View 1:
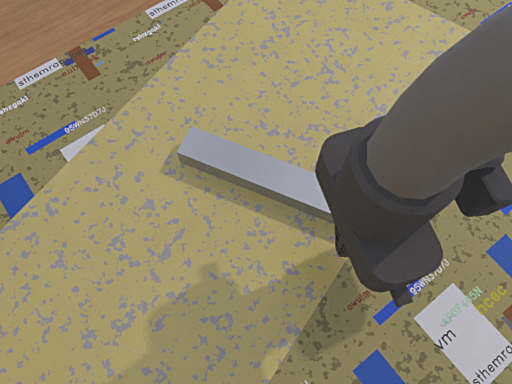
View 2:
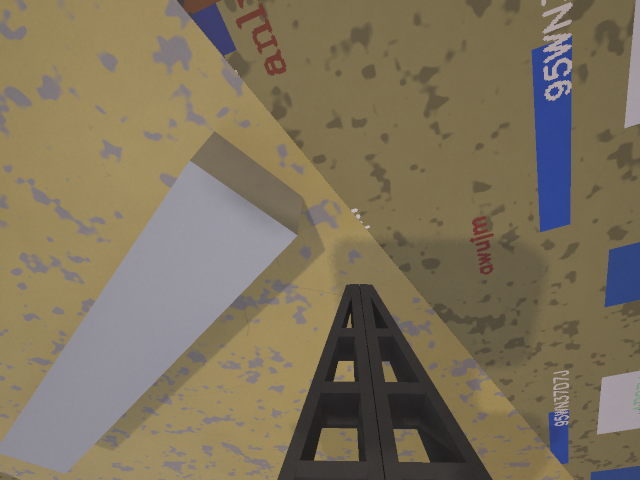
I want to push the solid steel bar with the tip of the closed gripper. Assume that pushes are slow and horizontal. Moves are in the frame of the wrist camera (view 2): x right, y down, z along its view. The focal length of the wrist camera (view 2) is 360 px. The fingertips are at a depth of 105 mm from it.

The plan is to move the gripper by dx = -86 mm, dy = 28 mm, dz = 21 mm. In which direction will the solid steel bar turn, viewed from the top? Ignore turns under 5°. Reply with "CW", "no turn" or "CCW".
CCW
